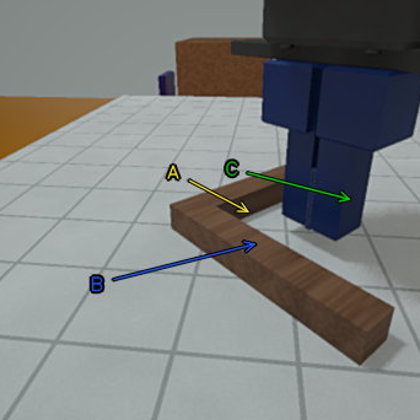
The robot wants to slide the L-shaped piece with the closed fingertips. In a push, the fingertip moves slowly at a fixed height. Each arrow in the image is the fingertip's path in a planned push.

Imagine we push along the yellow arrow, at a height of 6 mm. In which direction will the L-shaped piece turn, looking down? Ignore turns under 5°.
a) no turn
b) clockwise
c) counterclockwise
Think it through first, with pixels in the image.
The push goes from [189, 180] to [247, 211].
In the image, it goes mostly right.
The center of mass is at [263, 219].
The push's line passes through the center of mass.
Pushing right, through the center of mass, slides it with almost no turn.
Answer: a
